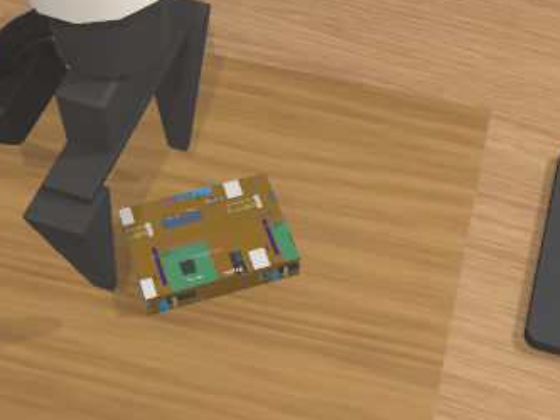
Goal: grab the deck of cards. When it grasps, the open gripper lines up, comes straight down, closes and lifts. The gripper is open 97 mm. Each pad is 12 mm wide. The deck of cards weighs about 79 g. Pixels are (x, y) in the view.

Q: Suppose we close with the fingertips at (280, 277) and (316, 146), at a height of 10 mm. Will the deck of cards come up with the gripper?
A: No
